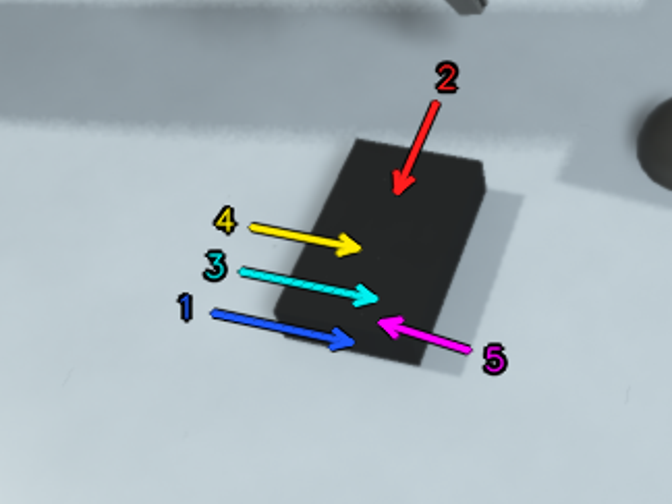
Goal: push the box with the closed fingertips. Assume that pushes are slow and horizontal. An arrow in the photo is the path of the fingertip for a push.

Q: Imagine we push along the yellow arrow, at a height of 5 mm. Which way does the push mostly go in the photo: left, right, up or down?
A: right

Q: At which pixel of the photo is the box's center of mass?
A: (386, 246)

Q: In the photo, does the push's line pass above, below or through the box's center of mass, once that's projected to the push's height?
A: Through it

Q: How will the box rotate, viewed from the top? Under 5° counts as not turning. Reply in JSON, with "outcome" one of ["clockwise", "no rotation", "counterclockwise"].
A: {"outcome": "no rotation"}
